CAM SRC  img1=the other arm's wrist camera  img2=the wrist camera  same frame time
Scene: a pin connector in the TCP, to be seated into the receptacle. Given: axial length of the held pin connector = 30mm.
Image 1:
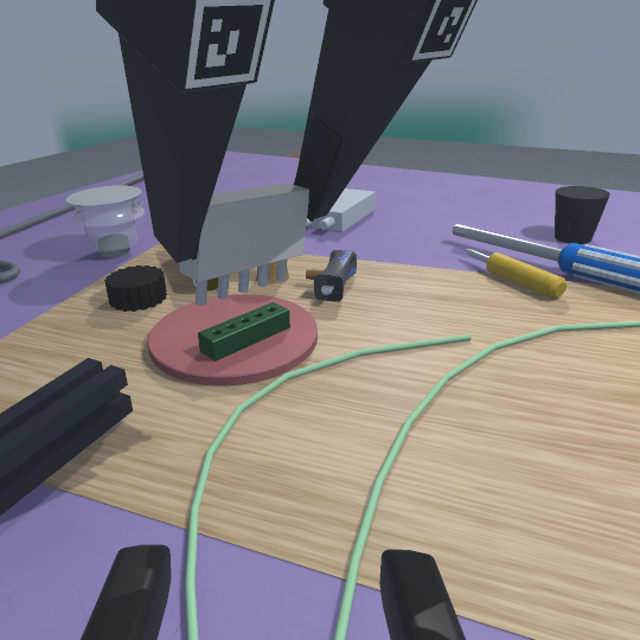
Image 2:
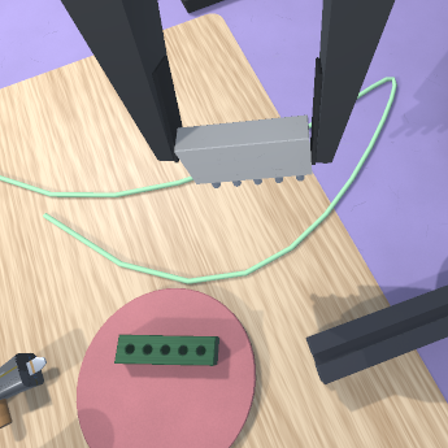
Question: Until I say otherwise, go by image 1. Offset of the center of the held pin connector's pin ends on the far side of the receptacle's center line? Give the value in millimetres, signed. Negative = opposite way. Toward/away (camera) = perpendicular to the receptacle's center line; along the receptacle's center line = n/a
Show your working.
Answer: Image 1: leading end at [243, 290], receptacle at [244, 320]
Image 2: leading end at [258, 181], receptacle at [165, 349]
Let g be the gap along the axis, d the offset away from image 1's camera, and s the offset to the right in image 1
s ≈ 0.3 mm
In image 1 it looks 9.1 mm out along the axis: 0.89 g + 0.46 d = 9.1
In image 2 it looks -57.6 mm across the axis (down is positive): 0.77 d - 0.64 s = -57.6
Solving: g = 48.8 mm, d = -74.6 mm
Final answer: -74.6

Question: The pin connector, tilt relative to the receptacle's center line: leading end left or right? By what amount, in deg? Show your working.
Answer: Leading end at [243, 290]
30 mm back along its center line: [248, 194]
If it were straight, that would be at [235, 194]
The difference has a component of 13.5 px right
At about 3.53 px/mm, that's 13.5 / 3.53 = 3.8 mm
Its rear end leans asin(3.8 / 30) = 7° that way, so its leading end points left
Final answer: 7° left

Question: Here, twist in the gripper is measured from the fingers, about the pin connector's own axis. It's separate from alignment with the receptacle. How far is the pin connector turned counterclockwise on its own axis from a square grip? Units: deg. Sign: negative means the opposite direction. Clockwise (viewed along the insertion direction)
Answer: 3

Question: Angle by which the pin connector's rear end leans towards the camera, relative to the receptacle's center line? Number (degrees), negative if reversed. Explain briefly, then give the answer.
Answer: If it were straight, the pin connector would be seen about 66° from end-on
It's seen about 66° from end-on
Its rear end leans 66 - 66 = 0°
Final answer: 0

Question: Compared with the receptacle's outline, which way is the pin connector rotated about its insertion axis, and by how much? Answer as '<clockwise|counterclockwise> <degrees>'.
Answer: counterclockwise 3

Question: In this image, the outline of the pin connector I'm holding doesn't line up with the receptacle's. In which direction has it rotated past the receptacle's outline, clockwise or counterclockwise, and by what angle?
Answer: Counterclockwise, 3°.

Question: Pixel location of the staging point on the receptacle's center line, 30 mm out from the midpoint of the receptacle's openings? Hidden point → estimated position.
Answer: [239, 259]

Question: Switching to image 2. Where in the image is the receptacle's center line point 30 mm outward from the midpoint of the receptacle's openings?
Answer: [139, 351]

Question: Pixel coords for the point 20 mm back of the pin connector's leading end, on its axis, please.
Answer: [247, 151]

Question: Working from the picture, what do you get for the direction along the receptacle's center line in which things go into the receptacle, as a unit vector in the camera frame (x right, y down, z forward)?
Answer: [0.01, 0.35, 0.94]

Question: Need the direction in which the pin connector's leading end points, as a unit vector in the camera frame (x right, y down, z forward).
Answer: [0.11, 0.42, 0.90]

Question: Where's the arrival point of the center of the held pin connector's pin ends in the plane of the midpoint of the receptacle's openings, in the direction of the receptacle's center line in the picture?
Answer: [264, 221]

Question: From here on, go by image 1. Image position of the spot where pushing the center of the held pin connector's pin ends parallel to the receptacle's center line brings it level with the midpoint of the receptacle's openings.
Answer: [253, 418]
